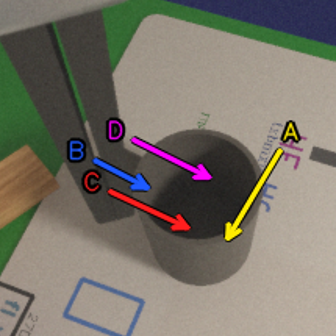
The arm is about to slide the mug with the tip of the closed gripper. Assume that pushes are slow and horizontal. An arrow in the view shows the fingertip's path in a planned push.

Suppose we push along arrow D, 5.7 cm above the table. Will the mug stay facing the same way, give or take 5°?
No
